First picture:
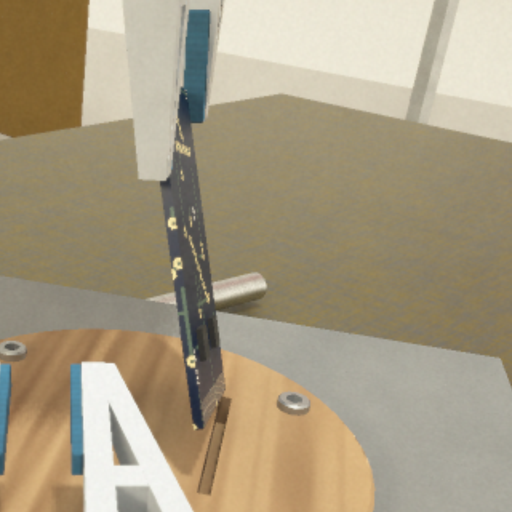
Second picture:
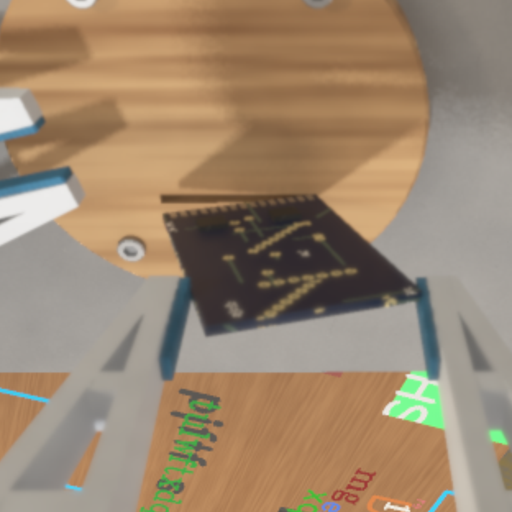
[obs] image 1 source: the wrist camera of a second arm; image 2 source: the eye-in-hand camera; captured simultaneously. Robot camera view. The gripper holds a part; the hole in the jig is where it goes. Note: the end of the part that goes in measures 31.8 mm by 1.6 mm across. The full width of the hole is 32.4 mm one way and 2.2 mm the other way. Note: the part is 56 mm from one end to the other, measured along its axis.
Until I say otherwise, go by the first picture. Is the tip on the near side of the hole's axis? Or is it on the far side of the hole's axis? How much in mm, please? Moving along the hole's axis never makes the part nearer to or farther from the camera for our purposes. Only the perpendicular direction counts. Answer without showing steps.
far side, 1.4 mm
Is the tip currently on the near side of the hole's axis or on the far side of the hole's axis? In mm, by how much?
far side, 1.4 mm
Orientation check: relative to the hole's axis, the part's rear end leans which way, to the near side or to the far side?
far side
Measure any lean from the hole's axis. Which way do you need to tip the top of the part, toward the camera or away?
toward
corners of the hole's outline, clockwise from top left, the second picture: (159, 194), (313, 194), (313, 202), (160, 203)
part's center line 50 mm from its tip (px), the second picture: (306, 297)
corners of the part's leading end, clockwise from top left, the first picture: (217, 390), (225, 389), (203, 429), (193, 430)
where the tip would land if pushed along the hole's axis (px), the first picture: (207, 435)
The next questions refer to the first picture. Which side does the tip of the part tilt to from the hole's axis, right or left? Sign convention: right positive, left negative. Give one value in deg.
16.4
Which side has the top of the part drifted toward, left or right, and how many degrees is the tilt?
Left, 16.4°
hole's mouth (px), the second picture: (237, 198)
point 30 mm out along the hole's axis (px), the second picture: (223, 290)
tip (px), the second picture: (240, 206)
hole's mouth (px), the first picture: (215, 441)
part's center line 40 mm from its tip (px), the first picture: (180, 177)
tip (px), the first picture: (211, 408)
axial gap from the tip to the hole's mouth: 5.7 mm
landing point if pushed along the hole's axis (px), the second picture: (243, 191)
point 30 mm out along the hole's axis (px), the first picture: (242, 284)
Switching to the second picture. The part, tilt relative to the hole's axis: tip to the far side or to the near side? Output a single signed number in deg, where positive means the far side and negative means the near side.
20.6
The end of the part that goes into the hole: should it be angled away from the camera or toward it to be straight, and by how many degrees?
Toward the camera, 20.6°
